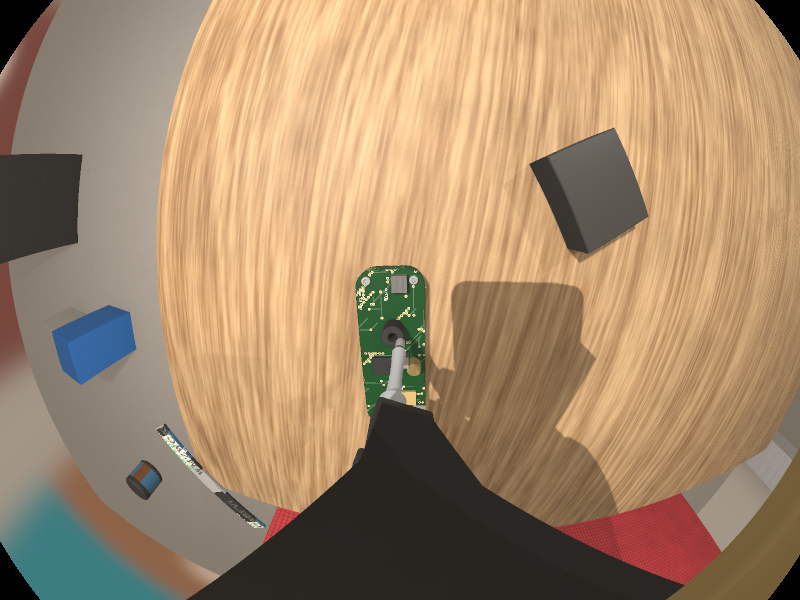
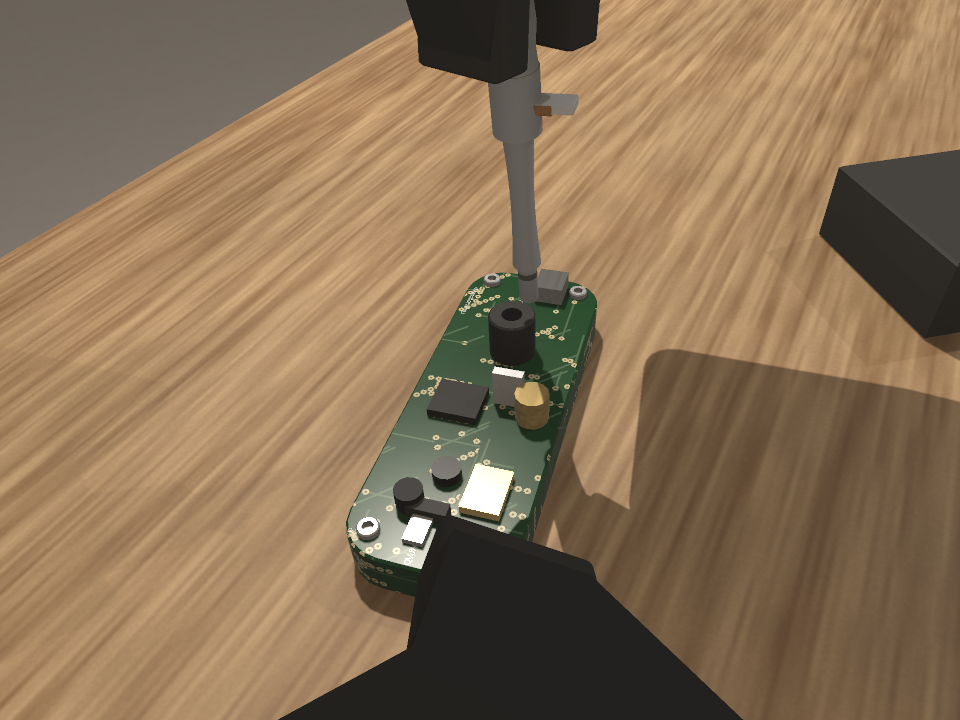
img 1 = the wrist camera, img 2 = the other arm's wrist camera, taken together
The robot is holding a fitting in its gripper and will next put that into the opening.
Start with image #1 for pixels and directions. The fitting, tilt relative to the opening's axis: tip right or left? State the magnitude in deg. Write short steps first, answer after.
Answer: Tip at x=400, y=341
30 mm back along its center line: x=395, y=383
If it were straight, that would be at x=397, y=377
The difference has a component of 1.4 px left
At about 2.87 px/mm, that's 1.4 / 2.87 = 0.5 mm
Its back end leans asin(0.5 / 30) = 1° that way, so its tip points right
So: 1° right
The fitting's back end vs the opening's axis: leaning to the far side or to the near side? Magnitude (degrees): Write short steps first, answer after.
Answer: Tip at x=400, y=341
30 mm back along its center line: x=395, y=383
If it were straight, that would be at x=397, y=377
The difference has a component of 6.6 px to the far side
At about 2.41 px/mm, that's 6.6 / 2.41 = 2.7 mm
Its back end leans asin(2.7 / 30) = 5° that way, so its tip points to the near side
So: 5° to the far side
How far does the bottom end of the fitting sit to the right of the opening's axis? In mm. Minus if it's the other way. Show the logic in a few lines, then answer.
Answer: Tip at x=400, y=341, opening at x=392, y=337
Gap along the axis ≈ 5.3 mm
Pushed straight in, it lands at x=401, y=337
Its miss has a component of 8.5 px right
Scale that way ≈ 2.19 px/mm
Offset = 8.5 / 2.19 = 3.9 mm
So: 3.9
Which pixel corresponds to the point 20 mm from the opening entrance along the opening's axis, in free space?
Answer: x=389, y=357
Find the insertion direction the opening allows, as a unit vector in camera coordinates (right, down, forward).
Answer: [0.03, -0.30, 0.95]
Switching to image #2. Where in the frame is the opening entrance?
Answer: x=511, y=314
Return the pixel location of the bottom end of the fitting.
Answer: x=529, y=297
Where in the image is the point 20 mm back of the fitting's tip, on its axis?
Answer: x=523, y=220
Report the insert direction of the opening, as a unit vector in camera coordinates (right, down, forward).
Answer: [0.04, 0.74, 0.67]
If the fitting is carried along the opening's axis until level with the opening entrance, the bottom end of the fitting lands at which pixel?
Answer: x=529, y=316
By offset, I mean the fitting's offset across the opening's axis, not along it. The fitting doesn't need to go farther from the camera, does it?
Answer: Yes, it does.
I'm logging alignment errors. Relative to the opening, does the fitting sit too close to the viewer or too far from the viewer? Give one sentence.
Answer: It sits too close to the viewer.
